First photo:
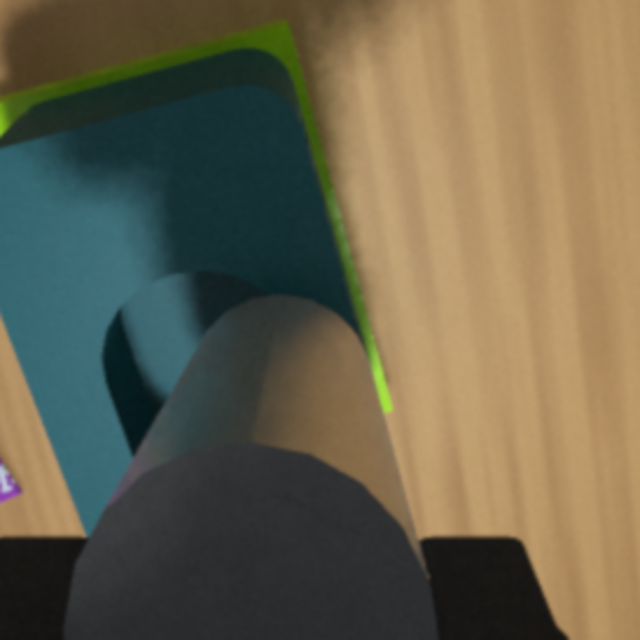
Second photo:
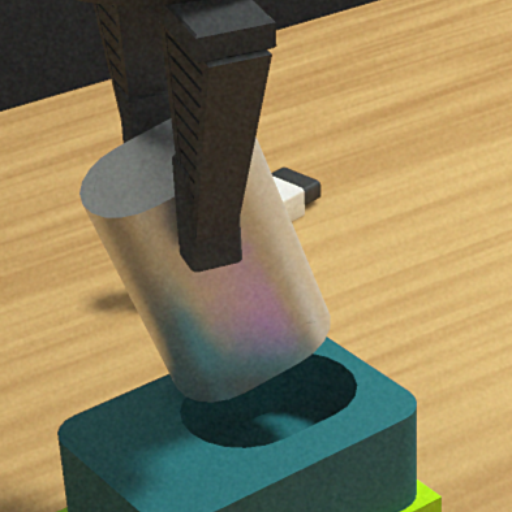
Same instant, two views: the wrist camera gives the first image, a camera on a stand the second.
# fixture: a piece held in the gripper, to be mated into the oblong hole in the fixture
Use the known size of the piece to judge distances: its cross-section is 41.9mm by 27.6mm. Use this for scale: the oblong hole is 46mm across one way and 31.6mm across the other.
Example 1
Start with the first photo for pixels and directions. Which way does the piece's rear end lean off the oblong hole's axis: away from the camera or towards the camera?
Towards
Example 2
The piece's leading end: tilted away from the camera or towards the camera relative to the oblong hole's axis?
Away
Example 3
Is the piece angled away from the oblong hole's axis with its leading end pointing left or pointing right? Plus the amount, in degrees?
4.3° right
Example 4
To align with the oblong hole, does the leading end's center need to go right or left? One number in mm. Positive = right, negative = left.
-10.1
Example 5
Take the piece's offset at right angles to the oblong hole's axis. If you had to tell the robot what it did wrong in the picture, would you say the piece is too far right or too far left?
I'd say it's too far right.
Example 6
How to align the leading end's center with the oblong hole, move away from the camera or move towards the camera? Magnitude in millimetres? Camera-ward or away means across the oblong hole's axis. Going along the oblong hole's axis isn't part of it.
0.5 mm away
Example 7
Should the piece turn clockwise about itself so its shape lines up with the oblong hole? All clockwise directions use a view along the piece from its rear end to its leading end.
No
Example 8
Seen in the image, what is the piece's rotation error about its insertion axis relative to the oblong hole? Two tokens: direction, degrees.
clockwise 15.4
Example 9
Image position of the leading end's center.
[280, 439]
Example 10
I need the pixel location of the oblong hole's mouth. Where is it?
[215, 401]
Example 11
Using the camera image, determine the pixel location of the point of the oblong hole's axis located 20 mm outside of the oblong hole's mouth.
[207, 493]
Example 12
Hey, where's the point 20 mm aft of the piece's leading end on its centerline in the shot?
[274, 497]
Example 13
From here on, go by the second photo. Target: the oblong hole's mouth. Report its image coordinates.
[269, 398]
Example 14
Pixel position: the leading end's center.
[251, 346]
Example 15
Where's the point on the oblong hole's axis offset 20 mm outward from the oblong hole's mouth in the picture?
[265, 329]
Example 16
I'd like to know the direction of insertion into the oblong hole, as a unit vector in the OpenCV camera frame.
[0.06, 0.84, 0.55]
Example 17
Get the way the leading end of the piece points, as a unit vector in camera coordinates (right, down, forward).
[0.33, 0.68, 0.65]
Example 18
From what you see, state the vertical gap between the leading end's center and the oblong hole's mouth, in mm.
9.4
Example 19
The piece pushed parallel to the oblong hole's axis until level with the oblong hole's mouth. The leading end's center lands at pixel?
[253, 377]
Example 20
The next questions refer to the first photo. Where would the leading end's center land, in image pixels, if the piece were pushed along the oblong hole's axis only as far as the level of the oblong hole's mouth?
[278, 399]
